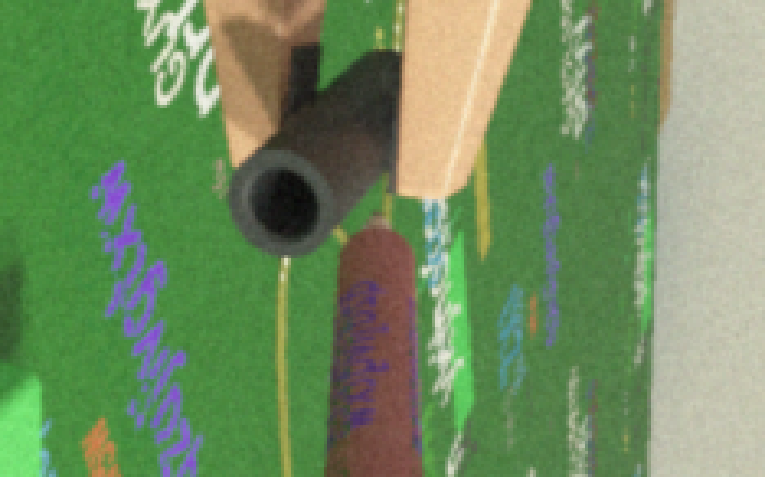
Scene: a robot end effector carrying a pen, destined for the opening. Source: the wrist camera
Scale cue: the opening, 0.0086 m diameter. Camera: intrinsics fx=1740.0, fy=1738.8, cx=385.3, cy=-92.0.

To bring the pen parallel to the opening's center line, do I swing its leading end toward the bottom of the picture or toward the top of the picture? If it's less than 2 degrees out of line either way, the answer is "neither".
neither
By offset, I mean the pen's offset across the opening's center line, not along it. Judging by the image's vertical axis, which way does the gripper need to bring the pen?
Down
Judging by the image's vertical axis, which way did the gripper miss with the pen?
Up
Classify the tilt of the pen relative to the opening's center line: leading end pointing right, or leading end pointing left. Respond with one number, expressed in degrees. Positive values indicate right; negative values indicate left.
-18
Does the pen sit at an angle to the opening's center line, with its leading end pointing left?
Yes
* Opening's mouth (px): (280, 204)
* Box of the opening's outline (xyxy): [247, 169, 314, 238]
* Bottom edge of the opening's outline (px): (281, 238)
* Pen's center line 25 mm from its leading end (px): (375, 315)
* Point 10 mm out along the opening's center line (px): (247, 237)
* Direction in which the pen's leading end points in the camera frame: [0.00, -0.23, 0.97]
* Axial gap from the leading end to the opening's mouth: 4 mm
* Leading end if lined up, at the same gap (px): (268, 217)
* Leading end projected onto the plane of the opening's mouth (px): (388, 200)
